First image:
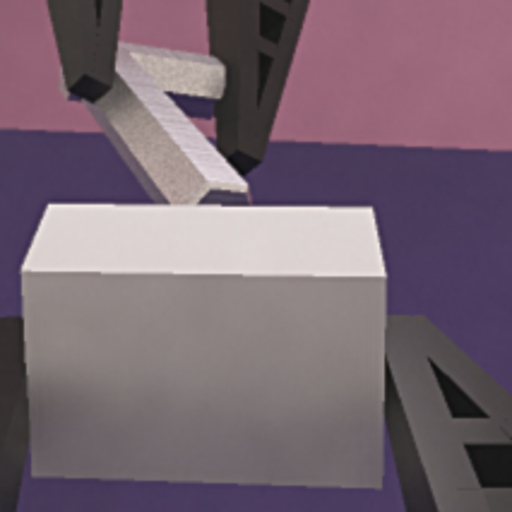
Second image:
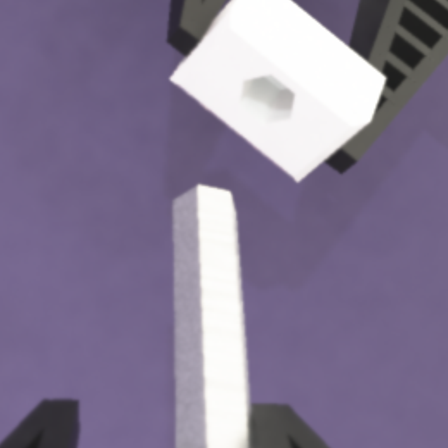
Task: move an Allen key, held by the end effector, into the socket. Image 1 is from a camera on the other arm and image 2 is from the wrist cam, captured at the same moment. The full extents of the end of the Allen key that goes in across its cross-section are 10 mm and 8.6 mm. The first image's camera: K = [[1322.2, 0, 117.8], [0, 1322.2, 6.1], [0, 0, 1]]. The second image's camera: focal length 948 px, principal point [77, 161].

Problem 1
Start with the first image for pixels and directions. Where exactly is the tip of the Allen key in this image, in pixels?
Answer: [220, 220]
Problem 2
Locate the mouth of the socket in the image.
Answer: [212, 281]
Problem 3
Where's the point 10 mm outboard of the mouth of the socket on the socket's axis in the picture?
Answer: [216, 237]
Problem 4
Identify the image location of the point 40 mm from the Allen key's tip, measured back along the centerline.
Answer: [123, 99]
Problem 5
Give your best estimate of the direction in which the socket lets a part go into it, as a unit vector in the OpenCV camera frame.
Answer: [-0.11, 0.24, -0.97]
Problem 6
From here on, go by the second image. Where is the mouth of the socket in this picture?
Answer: [266, 99]
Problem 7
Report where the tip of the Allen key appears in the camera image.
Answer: [204, 204]
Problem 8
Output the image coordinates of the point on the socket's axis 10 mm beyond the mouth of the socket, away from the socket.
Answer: [250, 131]
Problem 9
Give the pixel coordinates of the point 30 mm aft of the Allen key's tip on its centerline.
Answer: [212, 376]
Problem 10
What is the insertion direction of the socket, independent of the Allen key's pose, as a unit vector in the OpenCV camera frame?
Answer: [0.41, -0.56, 0.72]
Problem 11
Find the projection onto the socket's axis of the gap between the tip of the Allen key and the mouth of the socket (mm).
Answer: 25.4 mm
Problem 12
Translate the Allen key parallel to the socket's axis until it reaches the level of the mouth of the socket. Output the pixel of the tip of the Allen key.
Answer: [251, 116]
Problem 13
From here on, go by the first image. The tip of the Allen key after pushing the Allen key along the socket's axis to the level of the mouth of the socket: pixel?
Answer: [210, 326]
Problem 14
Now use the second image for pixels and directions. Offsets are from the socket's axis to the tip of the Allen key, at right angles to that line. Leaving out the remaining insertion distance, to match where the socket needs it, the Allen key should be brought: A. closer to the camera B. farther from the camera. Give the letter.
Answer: A
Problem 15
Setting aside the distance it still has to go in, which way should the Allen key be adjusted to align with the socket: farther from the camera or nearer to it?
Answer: Nearer
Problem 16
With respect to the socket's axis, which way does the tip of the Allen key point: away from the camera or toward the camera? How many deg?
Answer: toward, 2°
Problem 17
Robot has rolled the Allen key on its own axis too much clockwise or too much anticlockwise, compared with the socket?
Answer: anticlockwise
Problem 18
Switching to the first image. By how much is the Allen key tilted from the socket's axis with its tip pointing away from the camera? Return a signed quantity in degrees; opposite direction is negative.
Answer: 2
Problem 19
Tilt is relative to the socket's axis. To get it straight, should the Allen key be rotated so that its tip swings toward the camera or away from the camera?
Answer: Toward the camera
